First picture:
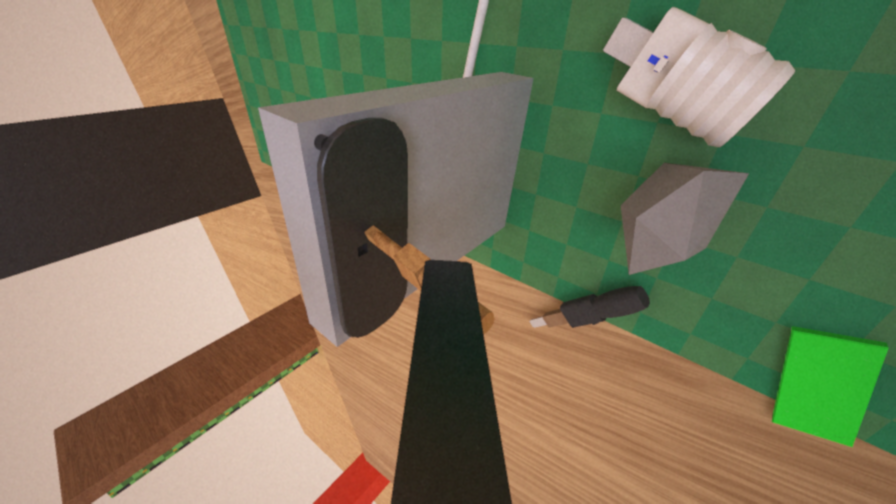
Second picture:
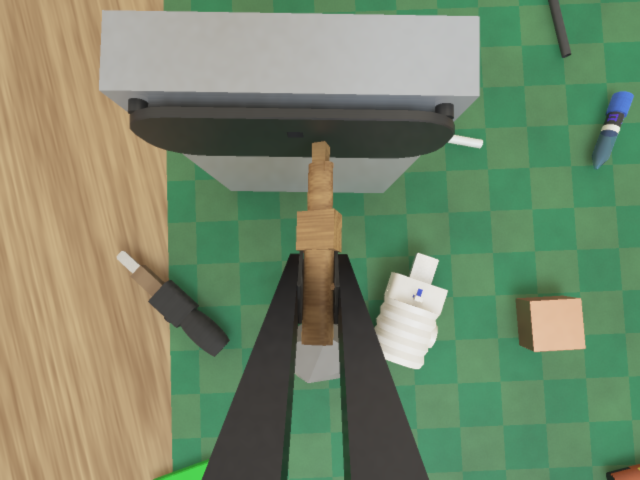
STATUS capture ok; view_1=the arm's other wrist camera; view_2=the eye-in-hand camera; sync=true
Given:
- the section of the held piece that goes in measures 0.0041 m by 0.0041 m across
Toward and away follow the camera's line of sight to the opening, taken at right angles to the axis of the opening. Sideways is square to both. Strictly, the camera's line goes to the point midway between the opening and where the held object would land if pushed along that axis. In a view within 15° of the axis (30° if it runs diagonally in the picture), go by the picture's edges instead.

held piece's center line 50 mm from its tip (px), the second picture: (317, 314)
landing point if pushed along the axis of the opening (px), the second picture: (321, 138)
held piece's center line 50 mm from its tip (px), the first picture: (466, 307)

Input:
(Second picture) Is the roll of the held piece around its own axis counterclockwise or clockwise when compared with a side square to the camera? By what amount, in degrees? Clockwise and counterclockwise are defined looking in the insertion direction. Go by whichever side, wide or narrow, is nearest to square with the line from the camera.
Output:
Hard to tell from this view: somewhere between 1° counterclockwise and 35° counterclockwise. A closer look or another angle would help.
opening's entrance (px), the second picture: (295, 134)
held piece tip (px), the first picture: (370, 232)

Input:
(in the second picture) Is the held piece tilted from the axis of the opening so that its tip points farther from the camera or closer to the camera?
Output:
farther

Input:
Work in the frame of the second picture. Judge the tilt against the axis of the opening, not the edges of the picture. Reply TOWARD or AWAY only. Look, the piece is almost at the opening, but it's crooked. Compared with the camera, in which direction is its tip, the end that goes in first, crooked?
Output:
AWAY
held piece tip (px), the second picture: (321, 144)

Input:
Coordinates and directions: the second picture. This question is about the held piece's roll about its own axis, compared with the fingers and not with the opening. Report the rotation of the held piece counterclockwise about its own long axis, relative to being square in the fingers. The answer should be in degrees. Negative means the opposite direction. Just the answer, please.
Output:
+21

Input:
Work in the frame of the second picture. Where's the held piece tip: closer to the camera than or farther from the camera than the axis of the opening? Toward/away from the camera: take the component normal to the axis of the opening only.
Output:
farther

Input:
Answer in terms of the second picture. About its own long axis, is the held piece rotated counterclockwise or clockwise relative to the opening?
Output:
counterclockwise

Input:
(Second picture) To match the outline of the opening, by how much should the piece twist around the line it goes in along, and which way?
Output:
Clockwise, 21°.
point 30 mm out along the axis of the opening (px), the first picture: (420, 285)
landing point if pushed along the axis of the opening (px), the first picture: (367, 230)
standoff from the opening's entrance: 0.20 cm

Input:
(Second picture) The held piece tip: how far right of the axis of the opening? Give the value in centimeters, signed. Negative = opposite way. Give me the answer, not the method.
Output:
+0.77
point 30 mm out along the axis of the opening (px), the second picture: (293, 236)
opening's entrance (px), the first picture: (362, 249)
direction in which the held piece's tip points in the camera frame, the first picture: [-0.68, -0.47, 0.56]
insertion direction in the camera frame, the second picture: [0.01, -1.00, 0.05]
